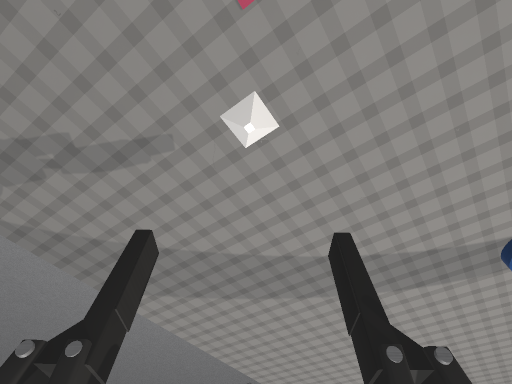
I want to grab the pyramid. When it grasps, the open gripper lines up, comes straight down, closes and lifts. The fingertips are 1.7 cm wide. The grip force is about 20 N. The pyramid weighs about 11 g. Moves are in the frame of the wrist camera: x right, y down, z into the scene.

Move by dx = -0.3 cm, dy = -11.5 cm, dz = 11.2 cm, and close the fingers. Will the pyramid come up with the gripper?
No
